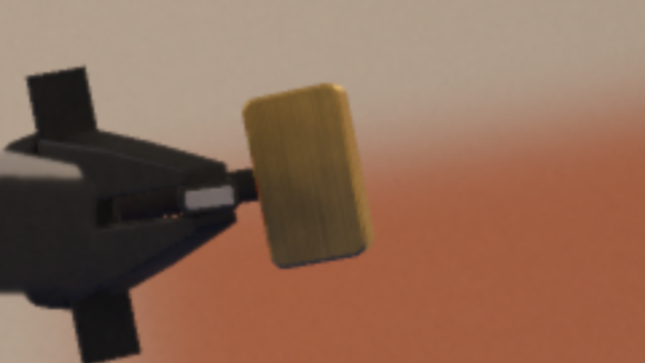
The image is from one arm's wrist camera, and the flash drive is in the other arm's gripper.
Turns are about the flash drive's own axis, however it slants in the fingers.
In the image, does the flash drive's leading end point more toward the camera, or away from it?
toward
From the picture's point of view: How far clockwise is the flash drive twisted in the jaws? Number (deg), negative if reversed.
4.0
